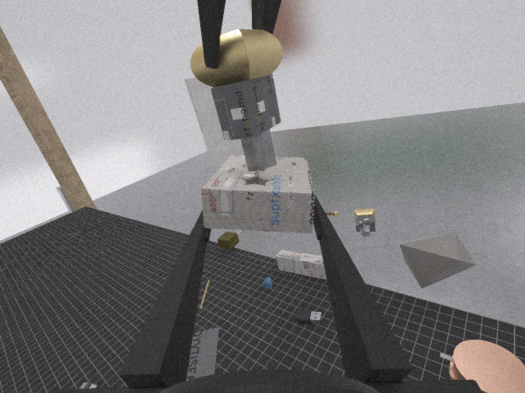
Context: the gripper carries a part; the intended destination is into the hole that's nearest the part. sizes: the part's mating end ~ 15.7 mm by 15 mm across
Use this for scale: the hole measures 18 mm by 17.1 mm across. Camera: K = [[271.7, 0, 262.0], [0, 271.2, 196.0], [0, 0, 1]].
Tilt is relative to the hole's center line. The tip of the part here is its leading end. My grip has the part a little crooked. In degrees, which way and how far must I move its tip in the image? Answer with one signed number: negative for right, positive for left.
12°

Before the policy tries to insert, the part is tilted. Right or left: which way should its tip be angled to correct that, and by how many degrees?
Left, 12 degrees

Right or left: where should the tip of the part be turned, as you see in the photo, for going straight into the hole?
left

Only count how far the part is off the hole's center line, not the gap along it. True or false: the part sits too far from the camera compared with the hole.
True

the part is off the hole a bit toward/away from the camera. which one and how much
away, 6.9 mm

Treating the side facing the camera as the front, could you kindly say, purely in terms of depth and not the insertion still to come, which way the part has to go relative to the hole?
Toward the front

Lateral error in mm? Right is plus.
3.1 mm

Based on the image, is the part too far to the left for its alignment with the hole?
No

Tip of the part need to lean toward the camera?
Yes

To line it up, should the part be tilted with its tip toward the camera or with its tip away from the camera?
Tilt it 3° with its tip toward the camera.
